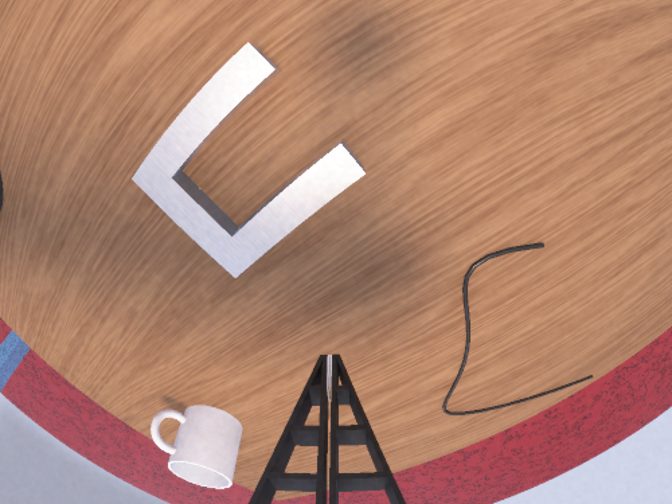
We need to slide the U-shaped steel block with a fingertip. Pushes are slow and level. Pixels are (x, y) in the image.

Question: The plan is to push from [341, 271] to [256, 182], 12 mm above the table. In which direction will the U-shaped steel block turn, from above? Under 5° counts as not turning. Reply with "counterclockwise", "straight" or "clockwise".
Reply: counterclockwise
